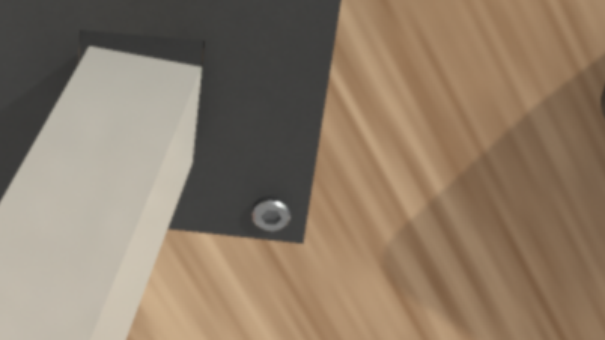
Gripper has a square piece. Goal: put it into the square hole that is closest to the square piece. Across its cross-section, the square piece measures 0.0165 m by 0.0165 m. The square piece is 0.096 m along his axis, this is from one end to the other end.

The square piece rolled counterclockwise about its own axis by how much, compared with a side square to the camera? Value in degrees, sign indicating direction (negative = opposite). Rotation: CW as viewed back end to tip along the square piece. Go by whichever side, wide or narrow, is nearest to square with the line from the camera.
17

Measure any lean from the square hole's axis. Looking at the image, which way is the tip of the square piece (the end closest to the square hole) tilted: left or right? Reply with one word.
right

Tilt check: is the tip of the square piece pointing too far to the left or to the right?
right

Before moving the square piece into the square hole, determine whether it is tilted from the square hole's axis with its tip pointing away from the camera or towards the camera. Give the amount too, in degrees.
Towards, 1 deg

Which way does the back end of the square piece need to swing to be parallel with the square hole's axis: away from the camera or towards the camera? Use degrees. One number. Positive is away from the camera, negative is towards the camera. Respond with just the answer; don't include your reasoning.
-1

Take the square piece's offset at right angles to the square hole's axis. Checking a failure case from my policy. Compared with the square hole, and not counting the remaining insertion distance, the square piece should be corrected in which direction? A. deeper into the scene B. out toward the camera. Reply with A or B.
B

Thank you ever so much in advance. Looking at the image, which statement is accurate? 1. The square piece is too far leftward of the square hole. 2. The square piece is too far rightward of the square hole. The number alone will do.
2
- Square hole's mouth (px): (137, 88)
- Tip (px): (141, 104)
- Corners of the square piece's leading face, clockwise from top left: (89, 46), (201, 67), (192, 162), (84, 140)
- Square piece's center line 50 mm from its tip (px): (38, 325)
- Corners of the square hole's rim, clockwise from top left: (79, 29), (205, 40), (193, 145), (73, 133)
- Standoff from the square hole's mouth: 0.19 cm
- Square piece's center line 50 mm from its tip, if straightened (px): (125, 336)
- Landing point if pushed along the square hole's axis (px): (141, 98)
